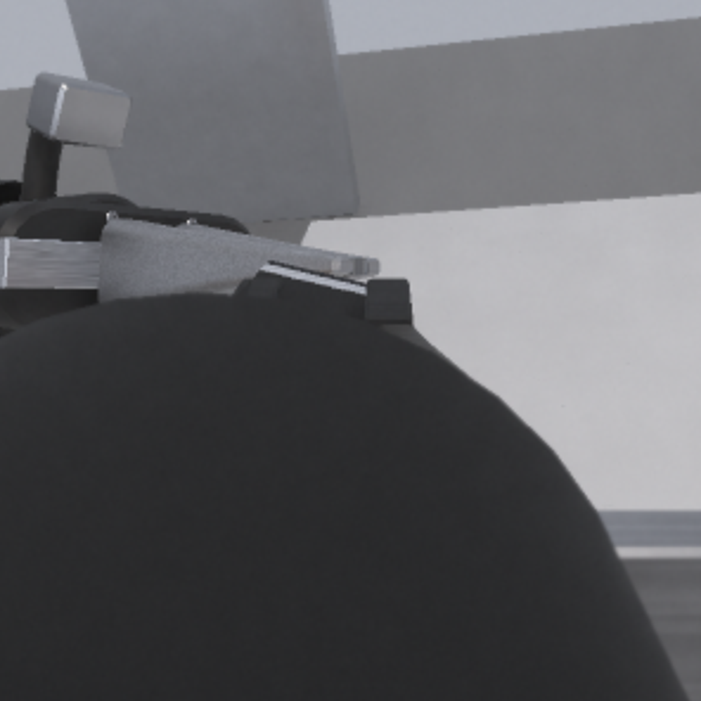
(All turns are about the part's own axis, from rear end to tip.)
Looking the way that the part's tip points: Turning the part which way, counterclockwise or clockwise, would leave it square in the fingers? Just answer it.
counterclockwise
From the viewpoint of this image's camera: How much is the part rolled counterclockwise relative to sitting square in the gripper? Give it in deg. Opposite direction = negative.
-13
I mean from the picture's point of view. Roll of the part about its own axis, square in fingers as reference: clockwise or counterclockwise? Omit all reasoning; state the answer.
clockwise
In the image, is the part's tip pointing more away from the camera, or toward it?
away
